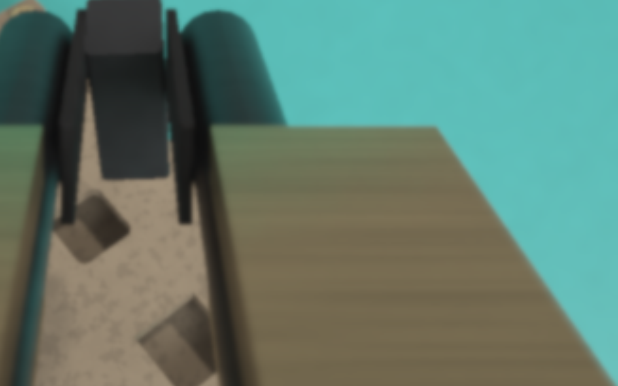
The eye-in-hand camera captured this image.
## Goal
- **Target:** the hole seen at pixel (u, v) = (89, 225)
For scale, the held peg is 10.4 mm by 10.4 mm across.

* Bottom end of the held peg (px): [135, 150]
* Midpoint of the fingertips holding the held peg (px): [126, 46]
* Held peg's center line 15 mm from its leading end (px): [129, 89]
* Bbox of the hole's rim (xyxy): [44, 185, 134, 267]
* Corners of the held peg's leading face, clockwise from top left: [102, 124], [168, 122], [170, 178], [100, 180]
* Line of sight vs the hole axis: 29 degrees
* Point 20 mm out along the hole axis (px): [87, 165]
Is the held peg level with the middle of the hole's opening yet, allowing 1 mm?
No
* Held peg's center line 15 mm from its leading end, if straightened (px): [136, 92]
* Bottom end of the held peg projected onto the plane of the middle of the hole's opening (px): [132, 267]
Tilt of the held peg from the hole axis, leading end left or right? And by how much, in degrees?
Right, 4 degrees
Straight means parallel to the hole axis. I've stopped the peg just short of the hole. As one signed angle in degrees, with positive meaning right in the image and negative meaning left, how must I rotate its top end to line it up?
4°
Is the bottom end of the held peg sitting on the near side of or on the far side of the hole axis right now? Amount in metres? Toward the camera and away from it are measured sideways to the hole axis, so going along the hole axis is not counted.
Near side, 0.008 m
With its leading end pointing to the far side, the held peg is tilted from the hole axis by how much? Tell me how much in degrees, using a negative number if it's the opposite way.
-2
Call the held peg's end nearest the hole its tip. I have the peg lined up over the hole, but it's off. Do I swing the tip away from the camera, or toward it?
Away from the camera.
